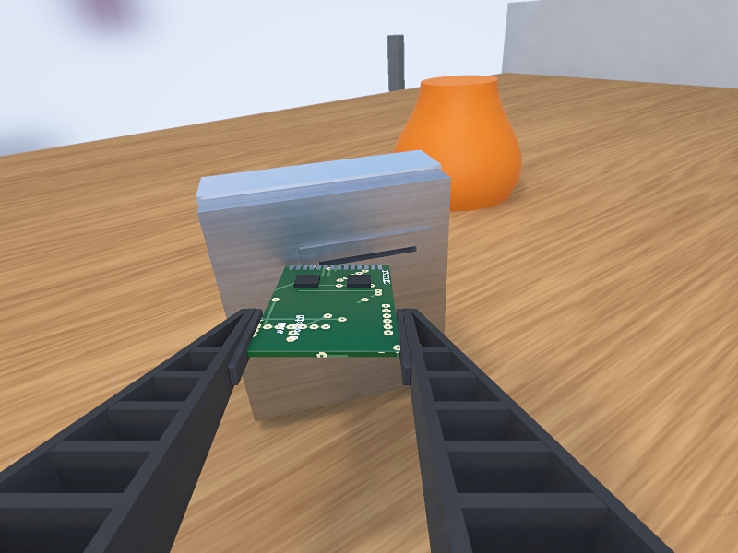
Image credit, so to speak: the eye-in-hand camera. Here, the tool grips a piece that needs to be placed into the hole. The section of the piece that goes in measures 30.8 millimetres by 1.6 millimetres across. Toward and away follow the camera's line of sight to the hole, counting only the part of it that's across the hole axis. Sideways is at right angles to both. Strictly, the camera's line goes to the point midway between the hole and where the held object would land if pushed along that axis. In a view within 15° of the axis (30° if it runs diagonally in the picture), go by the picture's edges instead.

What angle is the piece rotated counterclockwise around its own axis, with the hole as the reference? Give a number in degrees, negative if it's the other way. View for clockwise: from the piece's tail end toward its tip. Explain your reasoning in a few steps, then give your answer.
Across its tip, its midline runs from [286, 267] to [389, 267]
Matched to the hole, that would run from [286, 270] to [389, 263]
So it's rolled about 4° clockwise
=> -4

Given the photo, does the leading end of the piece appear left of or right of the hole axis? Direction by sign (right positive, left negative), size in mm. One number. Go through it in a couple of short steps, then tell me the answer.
Tip at [337, 267], hole at [368, 256]
Gap along the axis ≈ 3.8 mm
Pushed straight in, it lands at [335, 261]
Its miss has a component of 32.3 px left
Scale that way ≈ 3.23 px/mm
Offset = 32.3 / 3.23 = 10.0 mm
=> -10.0

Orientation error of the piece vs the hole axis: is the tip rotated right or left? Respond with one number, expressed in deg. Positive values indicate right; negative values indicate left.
10

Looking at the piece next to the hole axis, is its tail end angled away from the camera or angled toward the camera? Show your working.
Tip at [337, 267]
30 mm back along its center line: [330, 314]
If it were straight, that would be at [360, 324]
The difference has a component of 19.5 px toward the camera
At about 3.37 px/mm, that's 19.5 / 3.37 = 5.8 mm
Its tail end leans asin(5.8 / 30) = 11° that way, so its tip points away from the camera
=> Toward

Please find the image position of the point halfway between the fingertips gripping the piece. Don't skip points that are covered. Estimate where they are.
[329, 317]

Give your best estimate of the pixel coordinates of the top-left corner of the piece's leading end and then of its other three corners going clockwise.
[286, 264], [389, 264], [389, 269], [286, 269]

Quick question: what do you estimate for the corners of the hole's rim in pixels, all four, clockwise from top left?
[318, 261], [416, 245], [416, 251], [319, 267]

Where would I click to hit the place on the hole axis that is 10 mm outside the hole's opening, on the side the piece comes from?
[377, 271]

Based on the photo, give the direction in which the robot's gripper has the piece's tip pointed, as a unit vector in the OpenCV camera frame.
[0.00, -0.40, 0.92]

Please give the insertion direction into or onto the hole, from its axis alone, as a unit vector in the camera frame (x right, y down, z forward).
[-0.24, -0.49, 0.84]
